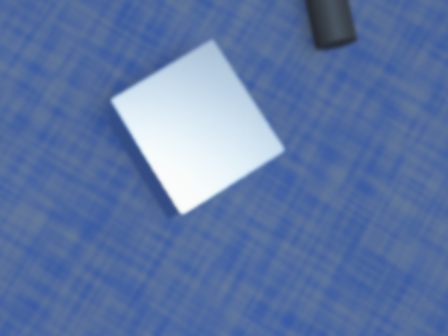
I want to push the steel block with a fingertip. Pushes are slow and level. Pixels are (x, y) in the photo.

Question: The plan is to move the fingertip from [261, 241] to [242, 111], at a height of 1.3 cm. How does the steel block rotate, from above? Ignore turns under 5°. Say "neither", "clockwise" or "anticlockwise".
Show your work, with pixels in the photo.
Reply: In the photo, it goes mostly up.
The center of mass is at [188, 135]. Projected to the push's height, it's at [185, 139].
The push's line passes right of the center of mass.
Pushing up, right of the center of mass, turns it counterclockwise.
Answer: anticlockwise
